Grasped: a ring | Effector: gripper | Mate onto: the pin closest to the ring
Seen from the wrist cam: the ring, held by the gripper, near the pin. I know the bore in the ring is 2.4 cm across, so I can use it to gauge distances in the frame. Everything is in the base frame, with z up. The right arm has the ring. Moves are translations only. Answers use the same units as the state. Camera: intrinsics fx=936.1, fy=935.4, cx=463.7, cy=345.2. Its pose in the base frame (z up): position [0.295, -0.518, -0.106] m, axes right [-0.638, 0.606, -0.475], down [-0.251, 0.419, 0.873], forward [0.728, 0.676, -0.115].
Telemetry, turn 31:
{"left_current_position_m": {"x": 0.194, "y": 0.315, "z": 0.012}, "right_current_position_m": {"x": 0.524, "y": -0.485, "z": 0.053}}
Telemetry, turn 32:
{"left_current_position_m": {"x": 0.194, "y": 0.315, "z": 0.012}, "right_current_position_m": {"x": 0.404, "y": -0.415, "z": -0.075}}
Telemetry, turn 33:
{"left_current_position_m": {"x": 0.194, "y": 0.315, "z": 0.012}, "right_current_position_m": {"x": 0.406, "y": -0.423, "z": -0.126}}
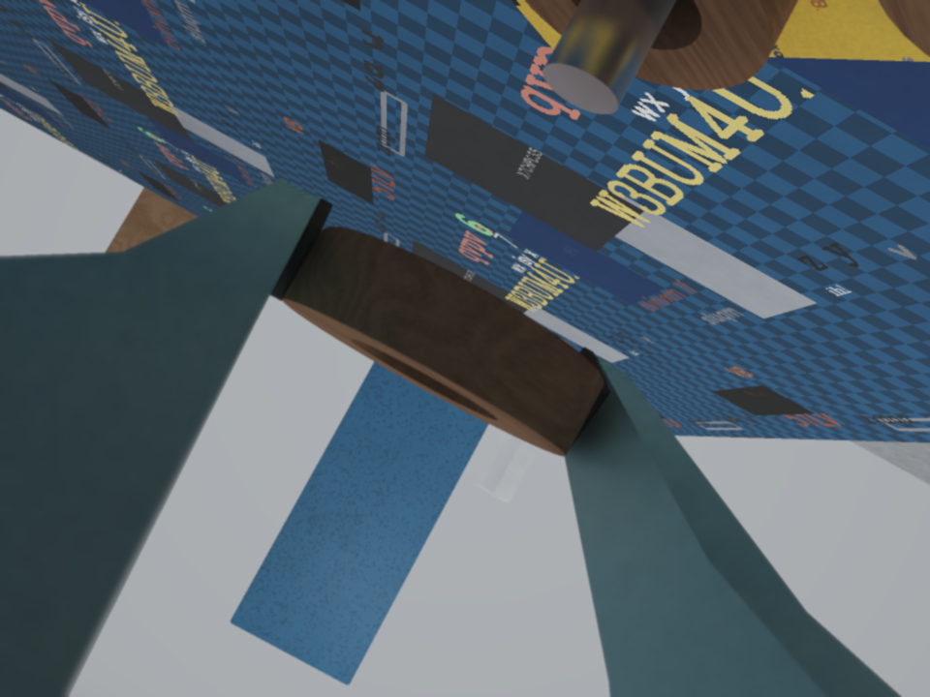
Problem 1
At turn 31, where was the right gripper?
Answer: {"x": 0.524, "y": -0.485, "z": 0.053}
